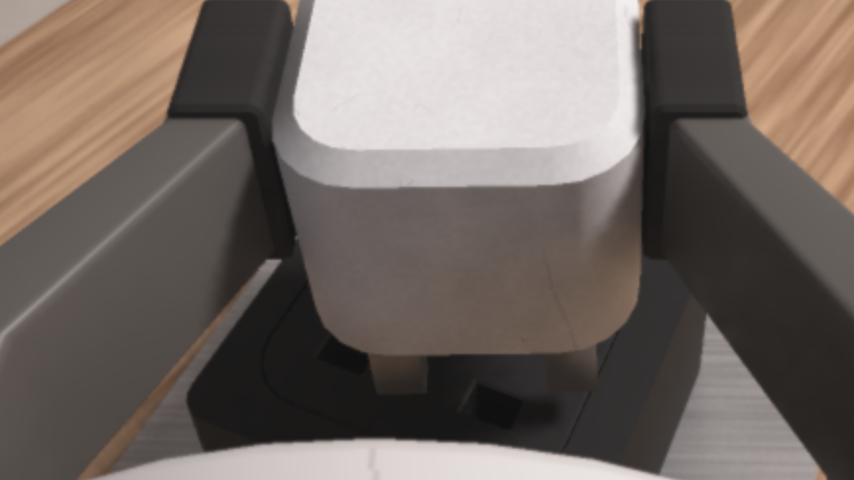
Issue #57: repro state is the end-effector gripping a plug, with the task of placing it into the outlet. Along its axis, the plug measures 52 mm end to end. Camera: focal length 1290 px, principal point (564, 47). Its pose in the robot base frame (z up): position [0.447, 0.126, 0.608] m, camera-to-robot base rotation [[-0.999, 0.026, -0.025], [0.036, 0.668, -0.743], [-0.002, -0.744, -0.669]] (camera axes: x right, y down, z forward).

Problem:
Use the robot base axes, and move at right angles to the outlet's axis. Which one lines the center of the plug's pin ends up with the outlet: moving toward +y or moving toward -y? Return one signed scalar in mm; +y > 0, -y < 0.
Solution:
-3.6
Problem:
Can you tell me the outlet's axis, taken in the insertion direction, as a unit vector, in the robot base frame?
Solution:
[0.00, 0.00, -1.00]
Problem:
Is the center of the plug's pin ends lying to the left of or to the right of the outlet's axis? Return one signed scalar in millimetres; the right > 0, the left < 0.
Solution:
5.6
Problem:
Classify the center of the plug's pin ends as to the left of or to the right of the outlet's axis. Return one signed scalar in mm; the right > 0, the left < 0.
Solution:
5.6
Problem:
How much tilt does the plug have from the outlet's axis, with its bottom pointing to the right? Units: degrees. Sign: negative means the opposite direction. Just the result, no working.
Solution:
1
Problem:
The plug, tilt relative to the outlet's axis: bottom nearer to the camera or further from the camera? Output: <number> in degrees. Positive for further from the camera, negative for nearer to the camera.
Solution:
1
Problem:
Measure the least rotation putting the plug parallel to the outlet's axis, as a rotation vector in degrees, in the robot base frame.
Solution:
[1, -1, 0]
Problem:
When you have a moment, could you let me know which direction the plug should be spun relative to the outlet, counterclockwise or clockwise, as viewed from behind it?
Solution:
Clockwise
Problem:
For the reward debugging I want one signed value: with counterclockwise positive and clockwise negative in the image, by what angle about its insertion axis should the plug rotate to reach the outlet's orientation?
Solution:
-22°
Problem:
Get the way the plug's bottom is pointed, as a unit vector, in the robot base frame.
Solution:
[-0.02, -0.02, -1.00]
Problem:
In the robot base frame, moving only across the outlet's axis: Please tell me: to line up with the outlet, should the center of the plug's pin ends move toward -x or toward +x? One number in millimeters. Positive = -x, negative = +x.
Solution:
-6.0
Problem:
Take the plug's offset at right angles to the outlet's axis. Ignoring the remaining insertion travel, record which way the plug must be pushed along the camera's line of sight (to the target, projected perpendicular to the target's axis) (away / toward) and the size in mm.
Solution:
Away, 4.1 mm
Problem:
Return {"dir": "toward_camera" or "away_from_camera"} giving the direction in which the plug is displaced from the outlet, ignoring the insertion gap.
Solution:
{"dir": "toward_camera"}
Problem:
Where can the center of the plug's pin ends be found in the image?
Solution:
(490, 320)
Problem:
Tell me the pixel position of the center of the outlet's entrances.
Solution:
(449, 323)
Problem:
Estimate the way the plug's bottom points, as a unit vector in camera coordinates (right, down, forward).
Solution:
[0.02, 0.73, 0.68]
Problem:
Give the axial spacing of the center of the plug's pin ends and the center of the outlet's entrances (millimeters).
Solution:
5.4
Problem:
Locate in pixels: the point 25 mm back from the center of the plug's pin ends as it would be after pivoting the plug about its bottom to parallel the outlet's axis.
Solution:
(482, 197)
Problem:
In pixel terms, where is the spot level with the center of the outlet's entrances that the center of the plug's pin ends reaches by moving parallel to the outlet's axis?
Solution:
(492, 344)
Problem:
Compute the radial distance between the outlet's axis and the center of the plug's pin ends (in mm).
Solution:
7.0
